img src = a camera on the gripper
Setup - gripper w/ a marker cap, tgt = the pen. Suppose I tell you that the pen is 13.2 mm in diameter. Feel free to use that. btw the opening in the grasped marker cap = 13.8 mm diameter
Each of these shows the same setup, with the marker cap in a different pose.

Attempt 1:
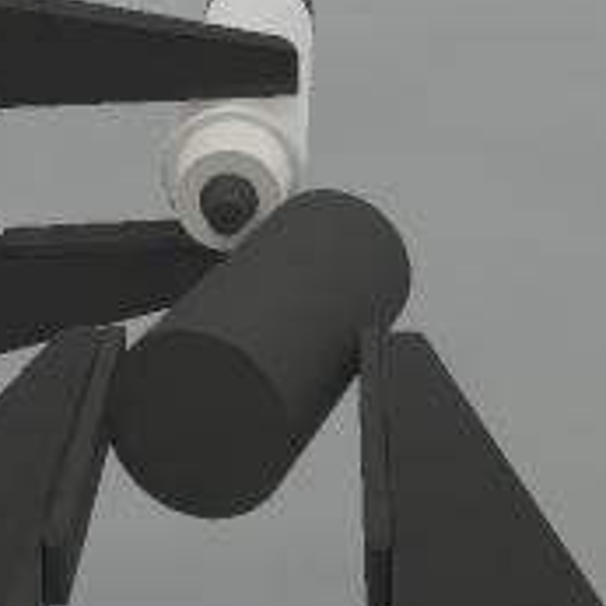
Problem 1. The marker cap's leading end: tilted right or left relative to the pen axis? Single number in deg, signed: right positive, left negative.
18
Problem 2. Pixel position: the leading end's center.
x=333, y=266
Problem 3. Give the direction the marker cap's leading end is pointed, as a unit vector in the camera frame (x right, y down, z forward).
[0.33, -0.20, 0.92]

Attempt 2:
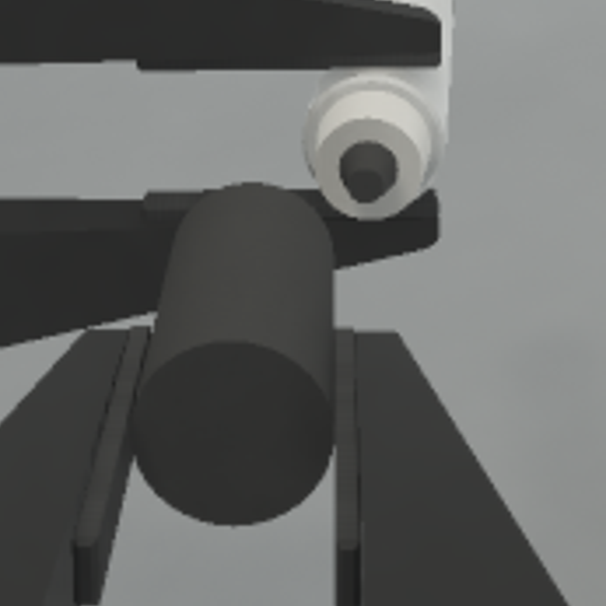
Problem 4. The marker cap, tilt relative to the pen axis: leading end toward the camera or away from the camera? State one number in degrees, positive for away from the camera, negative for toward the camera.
1
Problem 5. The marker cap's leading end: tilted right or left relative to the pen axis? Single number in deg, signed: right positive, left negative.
-5
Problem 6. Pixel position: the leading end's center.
x=253, y=257
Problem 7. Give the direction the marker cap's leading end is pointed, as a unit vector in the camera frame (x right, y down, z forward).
[0.01, -0.24, 0.97]

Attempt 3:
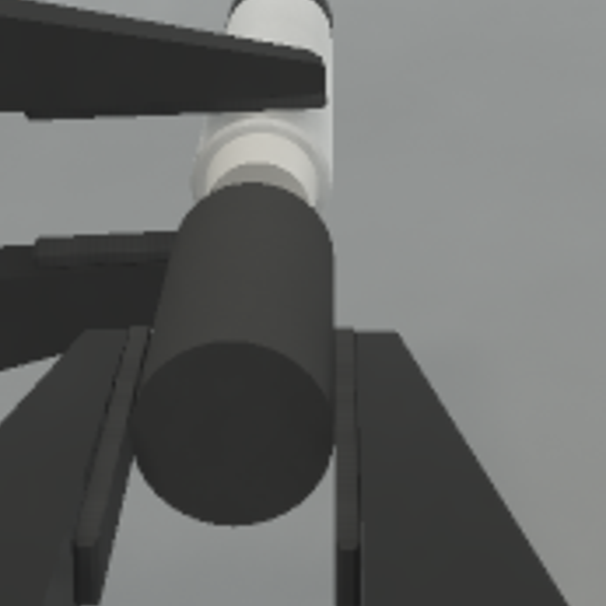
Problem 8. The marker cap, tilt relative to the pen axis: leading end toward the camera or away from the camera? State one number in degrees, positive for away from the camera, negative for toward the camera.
0
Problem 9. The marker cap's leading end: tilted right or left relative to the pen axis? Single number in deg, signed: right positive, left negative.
0
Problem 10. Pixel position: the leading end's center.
x=253, y=257
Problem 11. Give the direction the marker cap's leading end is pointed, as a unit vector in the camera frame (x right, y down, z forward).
[0.01, -0.24, 0.97]

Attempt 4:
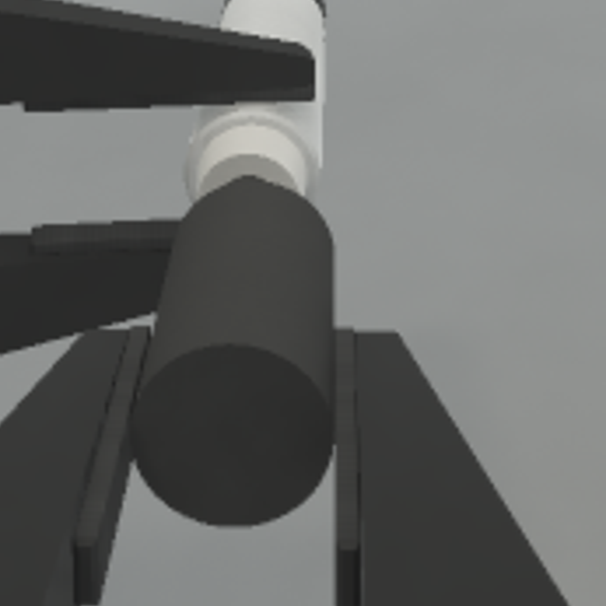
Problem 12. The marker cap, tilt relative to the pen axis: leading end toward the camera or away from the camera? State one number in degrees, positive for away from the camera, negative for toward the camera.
0
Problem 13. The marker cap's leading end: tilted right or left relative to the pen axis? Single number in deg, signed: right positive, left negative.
0
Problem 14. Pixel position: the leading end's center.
x=253, y=255
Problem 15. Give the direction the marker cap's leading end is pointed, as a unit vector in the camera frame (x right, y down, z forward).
[0.01, -0.25, 0.97]

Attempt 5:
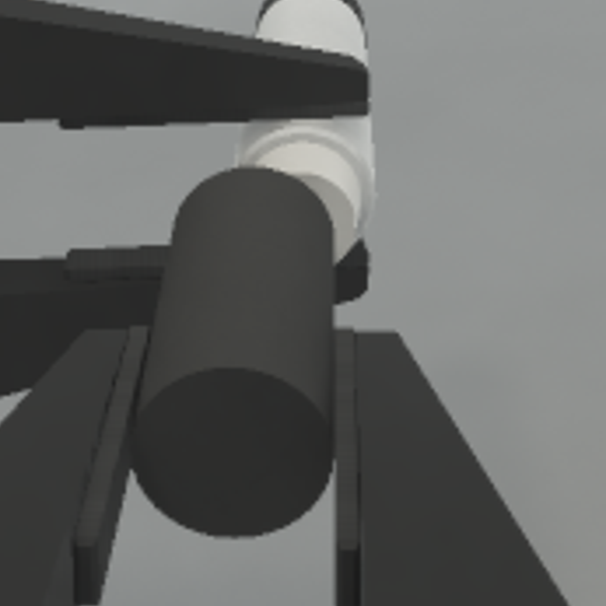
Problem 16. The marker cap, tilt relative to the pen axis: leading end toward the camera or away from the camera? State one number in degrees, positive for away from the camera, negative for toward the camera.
-6
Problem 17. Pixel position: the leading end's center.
x=253, y=238
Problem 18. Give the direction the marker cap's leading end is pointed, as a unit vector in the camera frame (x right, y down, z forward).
[0.01, -0.34, 0.94]

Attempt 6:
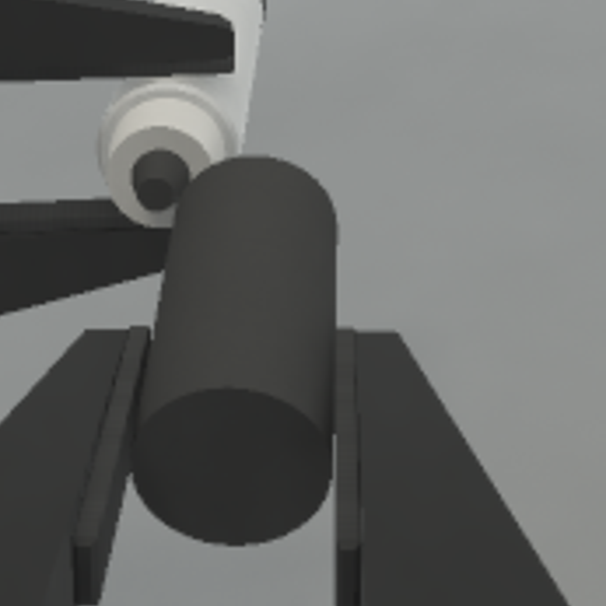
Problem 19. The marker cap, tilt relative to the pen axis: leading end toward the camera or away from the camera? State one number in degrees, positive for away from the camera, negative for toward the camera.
-11
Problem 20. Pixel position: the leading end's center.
x=255, y=223
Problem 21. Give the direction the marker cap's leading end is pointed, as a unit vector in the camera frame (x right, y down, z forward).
[0.02, -0.42, 0.91]

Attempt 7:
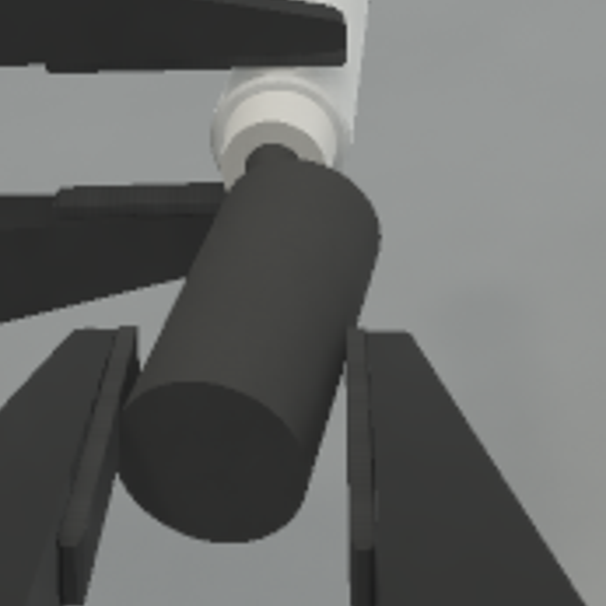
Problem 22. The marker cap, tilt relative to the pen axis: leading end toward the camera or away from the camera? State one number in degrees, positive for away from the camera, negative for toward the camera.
-9
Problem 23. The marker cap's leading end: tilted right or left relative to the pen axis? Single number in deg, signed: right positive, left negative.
6
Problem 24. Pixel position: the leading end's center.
x=300, y=228
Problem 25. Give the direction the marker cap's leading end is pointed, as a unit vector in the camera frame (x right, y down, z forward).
[0.20, -0.40, 0.89]

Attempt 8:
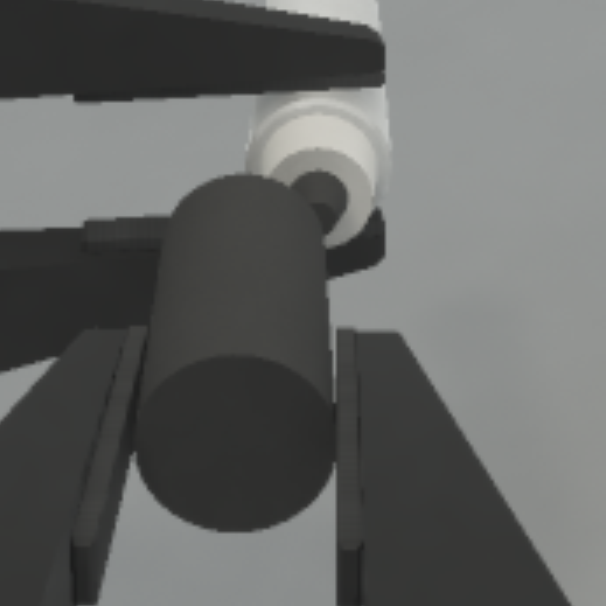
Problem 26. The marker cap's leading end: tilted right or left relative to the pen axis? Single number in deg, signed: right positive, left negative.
-2
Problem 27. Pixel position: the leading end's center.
x=243, y=247
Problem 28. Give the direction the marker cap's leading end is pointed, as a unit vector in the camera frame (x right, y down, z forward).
[-0.02, -0.29, 0.96]
